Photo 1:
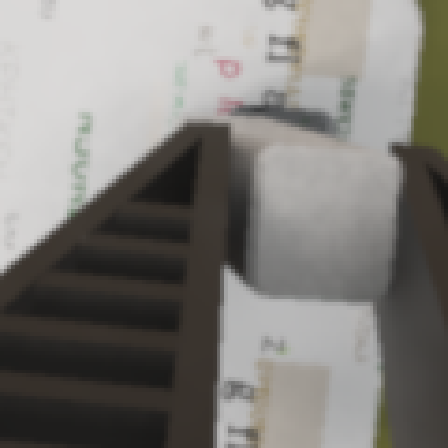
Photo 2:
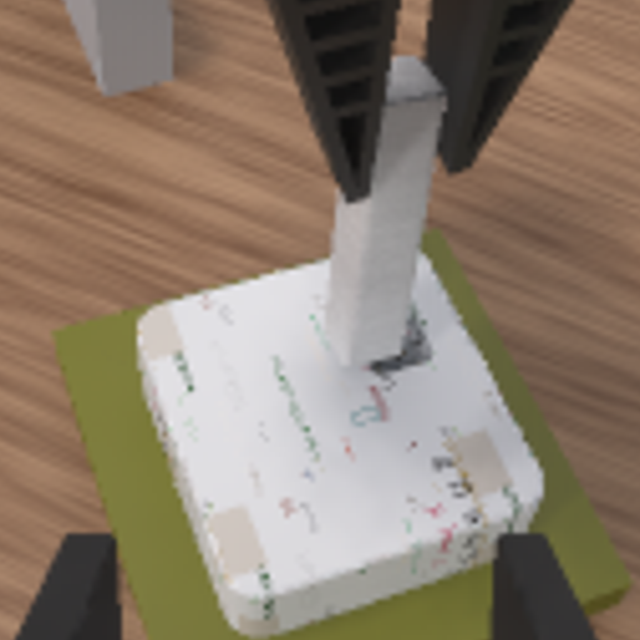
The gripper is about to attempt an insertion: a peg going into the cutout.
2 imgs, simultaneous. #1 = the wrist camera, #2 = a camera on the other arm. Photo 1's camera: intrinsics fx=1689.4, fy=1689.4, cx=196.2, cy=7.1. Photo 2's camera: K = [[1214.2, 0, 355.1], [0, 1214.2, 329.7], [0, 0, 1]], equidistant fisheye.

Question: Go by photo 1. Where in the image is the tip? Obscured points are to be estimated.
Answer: (221, 167)

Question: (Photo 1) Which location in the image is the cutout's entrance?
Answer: (278, 162)

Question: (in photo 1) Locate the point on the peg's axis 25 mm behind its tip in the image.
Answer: (253, 185)

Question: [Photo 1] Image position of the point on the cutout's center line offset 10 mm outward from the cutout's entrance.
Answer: (285, 179)

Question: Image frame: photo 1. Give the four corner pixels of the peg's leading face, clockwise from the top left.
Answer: (178, 116), (272, 124), (263, 219), (169, 211)

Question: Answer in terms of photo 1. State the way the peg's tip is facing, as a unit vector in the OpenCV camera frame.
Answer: [-0.13, 0.02, 0.99]

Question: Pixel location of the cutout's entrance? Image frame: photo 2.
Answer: (392, 341)

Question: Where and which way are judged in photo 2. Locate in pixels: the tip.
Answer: (362, 341)

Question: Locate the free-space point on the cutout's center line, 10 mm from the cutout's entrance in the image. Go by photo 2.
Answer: (397, 313)

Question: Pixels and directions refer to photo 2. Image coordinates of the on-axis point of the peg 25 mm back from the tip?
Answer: (375, 249)

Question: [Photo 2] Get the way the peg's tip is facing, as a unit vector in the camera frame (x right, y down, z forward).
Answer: [-0.09, 0.70, 0.71]

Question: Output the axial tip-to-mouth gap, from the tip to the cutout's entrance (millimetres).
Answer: 4.2

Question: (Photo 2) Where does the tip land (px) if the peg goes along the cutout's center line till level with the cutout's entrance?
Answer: (360, 353)

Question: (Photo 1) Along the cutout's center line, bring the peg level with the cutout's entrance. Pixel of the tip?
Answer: (219, 161)

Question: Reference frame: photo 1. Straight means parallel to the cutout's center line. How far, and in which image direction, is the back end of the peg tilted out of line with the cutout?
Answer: 5° to the right

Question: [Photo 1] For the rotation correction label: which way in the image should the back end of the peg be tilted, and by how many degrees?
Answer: Left, 5°

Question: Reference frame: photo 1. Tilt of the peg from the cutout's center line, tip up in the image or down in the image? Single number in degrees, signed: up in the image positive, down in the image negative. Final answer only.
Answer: -7

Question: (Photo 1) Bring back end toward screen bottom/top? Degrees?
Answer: Toward screen bottom, 7°

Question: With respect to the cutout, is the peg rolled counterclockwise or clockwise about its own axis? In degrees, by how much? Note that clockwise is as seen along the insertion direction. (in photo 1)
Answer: 0°

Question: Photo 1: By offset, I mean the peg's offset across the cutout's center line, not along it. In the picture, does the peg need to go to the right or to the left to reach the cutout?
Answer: It needs to go to the right.

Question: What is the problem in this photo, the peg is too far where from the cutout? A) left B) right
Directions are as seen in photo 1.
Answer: A
